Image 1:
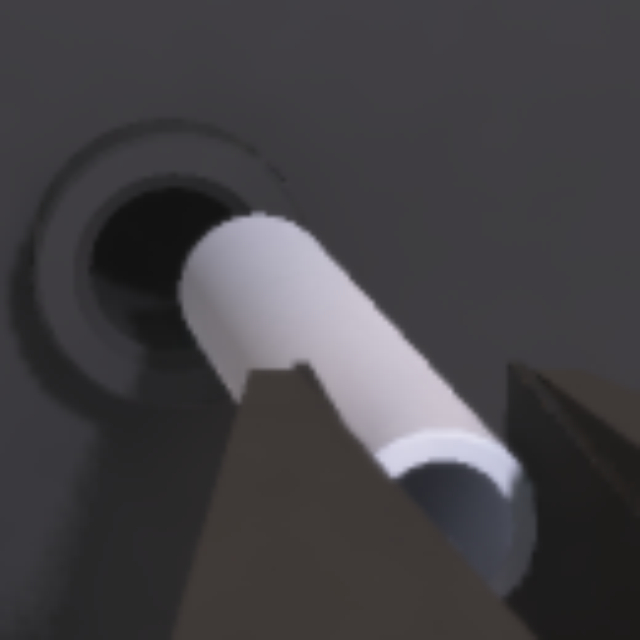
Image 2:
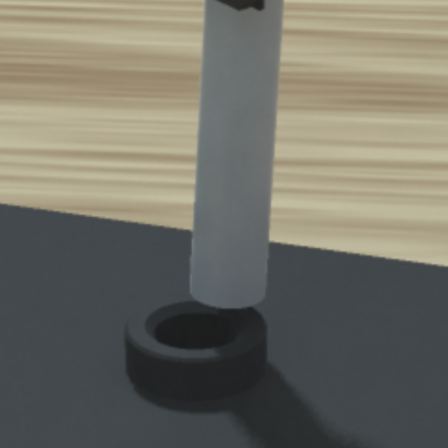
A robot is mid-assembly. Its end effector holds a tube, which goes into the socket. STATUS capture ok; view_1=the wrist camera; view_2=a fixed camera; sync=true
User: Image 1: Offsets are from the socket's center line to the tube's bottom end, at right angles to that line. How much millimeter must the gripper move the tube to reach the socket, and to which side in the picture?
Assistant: 4.8 mm to the left

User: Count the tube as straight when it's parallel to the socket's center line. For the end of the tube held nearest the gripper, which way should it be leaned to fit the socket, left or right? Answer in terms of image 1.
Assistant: left

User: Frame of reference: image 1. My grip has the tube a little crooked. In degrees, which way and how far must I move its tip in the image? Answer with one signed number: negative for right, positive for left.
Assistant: -4°

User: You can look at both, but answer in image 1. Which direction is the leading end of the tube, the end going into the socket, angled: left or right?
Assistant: left
